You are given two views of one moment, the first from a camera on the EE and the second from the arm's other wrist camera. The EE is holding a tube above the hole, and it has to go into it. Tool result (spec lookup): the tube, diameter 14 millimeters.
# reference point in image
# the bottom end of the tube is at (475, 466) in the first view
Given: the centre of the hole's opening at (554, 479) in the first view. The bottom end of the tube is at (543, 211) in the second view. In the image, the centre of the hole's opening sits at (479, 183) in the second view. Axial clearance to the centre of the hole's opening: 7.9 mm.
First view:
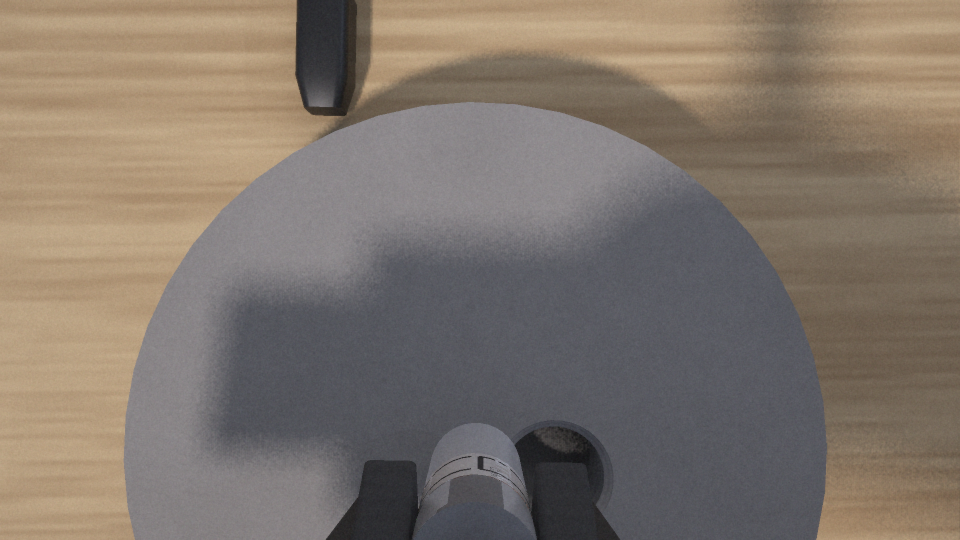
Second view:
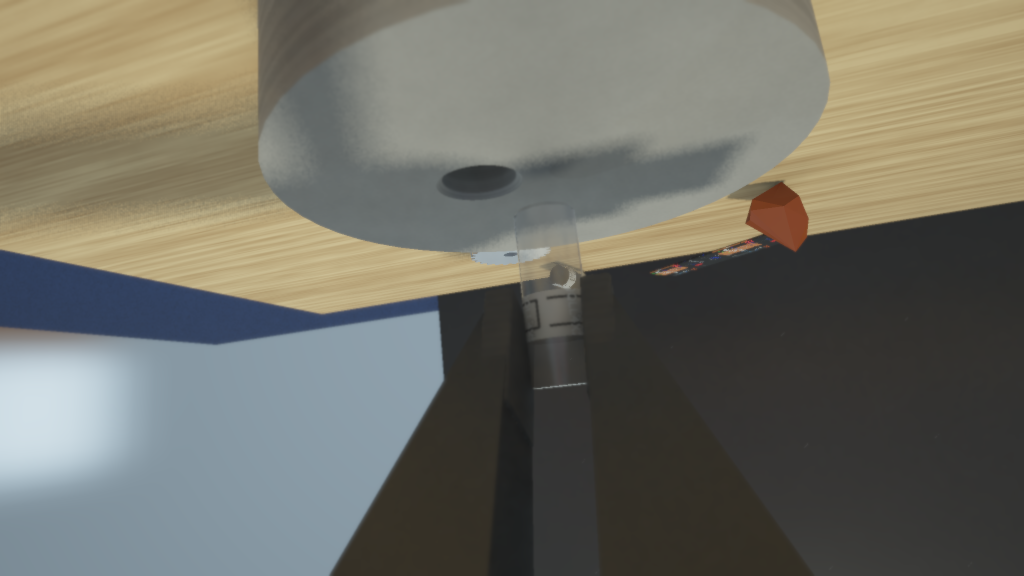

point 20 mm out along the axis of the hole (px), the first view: (569, 520)
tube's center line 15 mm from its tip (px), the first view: (475, 496)
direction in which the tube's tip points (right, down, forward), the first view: [0.00, 0.00, 1.00]
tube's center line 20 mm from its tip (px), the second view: (553, 296)
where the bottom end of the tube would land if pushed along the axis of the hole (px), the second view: (539, 179)
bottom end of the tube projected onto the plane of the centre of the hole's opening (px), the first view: (475, 453)
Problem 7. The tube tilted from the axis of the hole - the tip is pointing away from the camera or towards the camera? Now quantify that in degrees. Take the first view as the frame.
0°
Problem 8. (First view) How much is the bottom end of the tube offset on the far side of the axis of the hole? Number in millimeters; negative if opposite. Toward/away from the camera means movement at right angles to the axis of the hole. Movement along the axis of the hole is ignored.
-6.7
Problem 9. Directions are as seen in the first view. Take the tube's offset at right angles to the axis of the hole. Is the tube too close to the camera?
Yes.
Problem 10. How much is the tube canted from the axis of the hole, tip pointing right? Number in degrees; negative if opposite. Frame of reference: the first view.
0
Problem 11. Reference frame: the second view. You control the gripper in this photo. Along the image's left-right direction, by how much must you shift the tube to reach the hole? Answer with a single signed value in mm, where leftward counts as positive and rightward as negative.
+13.8 mm
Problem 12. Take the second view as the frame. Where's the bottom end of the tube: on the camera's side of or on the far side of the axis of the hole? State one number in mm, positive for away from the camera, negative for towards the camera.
+1.3
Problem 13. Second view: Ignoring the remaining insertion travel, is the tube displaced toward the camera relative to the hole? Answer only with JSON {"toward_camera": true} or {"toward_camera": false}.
{"toward_camera": false}
